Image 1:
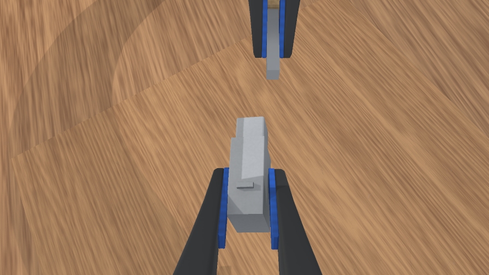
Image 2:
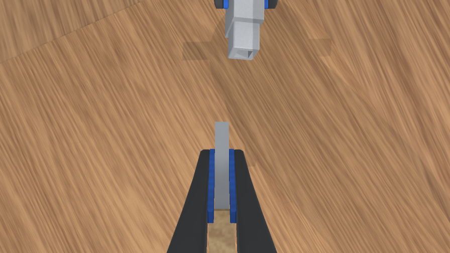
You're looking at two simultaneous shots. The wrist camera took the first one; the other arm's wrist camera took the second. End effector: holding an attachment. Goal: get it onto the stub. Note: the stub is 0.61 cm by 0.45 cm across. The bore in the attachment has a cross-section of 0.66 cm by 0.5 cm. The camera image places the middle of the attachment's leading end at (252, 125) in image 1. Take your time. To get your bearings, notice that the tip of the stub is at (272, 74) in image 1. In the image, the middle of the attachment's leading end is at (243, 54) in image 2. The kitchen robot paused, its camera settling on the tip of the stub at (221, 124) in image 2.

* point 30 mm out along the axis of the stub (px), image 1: (274, 151)
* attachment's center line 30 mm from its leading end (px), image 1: (249, 213)
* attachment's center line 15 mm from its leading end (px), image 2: (243, 13)
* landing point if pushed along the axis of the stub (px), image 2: (244, 119)
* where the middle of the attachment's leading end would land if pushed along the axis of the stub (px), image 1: (253, 66)
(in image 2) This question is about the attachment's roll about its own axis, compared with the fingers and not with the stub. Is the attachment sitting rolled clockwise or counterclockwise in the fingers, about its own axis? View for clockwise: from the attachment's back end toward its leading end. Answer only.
counterclockwise
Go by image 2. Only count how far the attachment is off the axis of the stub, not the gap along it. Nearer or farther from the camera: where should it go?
farther
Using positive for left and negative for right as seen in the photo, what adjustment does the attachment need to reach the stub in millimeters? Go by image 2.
+7.4 mm
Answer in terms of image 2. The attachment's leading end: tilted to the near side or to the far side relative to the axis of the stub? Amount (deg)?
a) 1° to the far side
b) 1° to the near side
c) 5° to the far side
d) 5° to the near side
c
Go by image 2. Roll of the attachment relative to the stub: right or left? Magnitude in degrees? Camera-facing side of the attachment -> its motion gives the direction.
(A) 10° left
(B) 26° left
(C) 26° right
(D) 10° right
D
